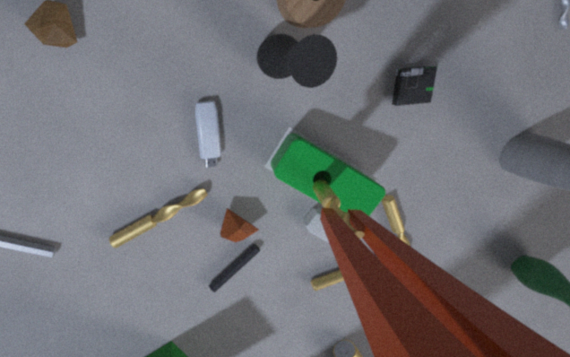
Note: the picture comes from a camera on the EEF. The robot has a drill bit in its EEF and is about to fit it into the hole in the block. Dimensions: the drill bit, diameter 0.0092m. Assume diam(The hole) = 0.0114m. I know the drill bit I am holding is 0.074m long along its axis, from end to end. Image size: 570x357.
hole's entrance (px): [322, 179]
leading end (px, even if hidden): [320, 186]
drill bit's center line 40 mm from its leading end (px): [334, 208]
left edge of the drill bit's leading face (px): [314, 186]
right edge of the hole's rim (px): [331, 179]
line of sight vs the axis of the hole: 21°
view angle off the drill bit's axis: 19°
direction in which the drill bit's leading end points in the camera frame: [0.10, -0.28, 0.96]
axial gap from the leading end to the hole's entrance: 0.3 mm
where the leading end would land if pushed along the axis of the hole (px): [320, 186]

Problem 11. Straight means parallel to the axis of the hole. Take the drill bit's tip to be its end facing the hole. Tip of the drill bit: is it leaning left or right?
Right.

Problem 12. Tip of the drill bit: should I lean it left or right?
Left.

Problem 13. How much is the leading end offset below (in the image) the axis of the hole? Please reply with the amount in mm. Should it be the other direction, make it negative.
4.6

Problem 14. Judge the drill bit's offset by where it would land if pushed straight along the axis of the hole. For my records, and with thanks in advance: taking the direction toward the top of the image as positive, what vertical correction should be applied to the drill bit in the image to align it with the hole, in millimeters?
+4.6 mm
